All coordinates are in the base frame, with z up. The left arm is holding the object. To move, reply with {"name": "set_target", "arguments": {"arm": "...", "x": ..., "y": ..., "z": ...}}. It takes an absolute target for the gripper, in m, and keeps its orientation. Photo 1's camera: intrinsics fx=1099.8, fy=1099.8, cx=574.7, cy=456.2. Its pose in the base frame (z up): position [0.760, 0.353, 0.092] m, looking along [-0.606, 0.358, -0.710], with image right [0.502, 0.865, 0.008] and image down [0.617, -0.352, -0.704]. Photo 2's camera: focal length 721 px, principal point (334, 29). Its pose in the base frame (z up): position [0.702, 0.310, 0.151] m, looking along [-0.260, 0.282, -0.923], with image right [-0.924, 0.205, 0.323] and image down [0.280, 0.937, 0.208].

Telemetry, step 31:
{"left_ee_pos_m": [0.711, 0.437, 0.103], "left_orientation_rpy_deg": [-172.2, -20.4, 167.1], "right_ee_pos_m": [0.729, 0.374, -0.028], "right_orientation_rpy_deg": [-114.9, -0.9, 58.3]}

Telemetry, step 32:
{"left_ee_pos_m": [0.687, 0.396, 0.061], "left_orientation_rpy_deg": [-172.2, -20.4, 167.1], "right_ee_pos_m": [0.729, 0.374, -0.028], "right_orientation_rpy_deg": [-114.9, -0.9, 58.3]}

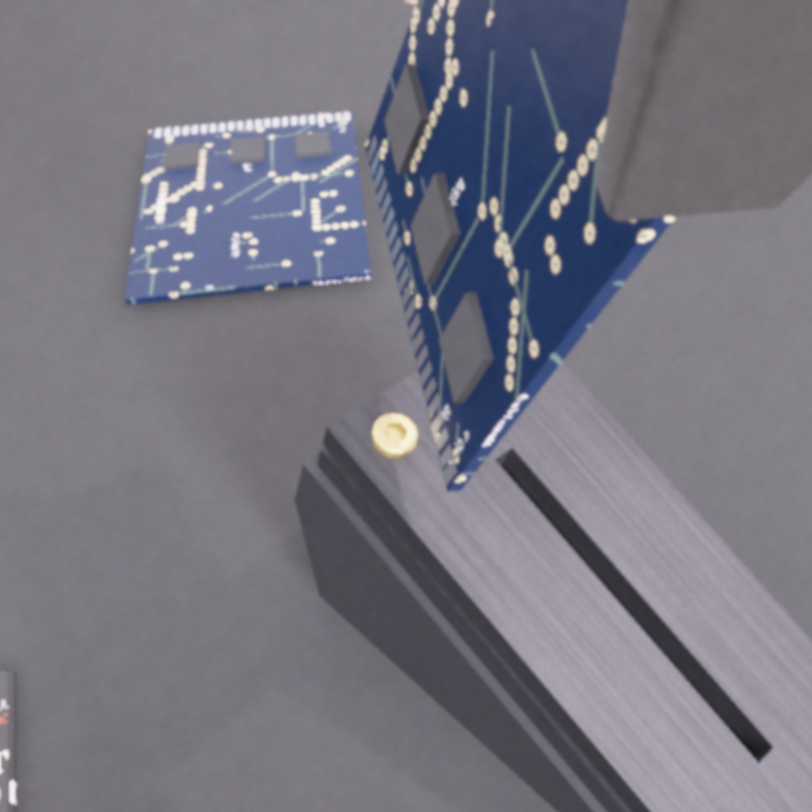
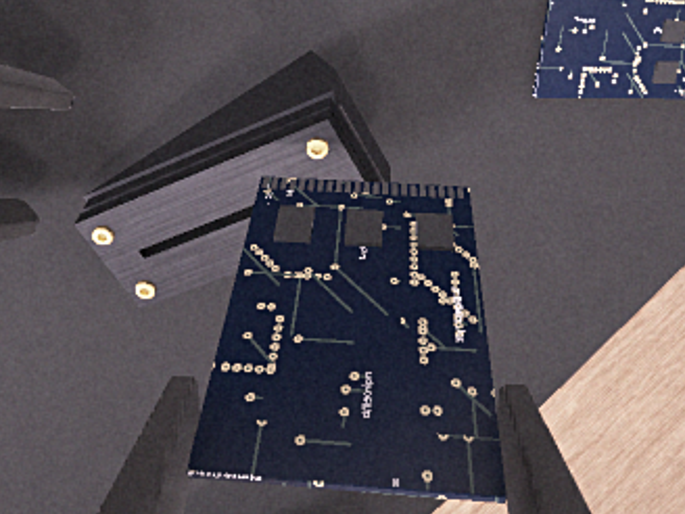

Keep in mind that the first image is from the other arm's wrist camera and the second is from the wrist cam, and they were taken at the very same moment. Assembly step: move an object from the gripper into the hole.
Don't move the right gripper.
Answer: {"name": "set_target", "arguments": {"arm": "right", "x": 0.729, "y": 0.374, "z": -0.028}}
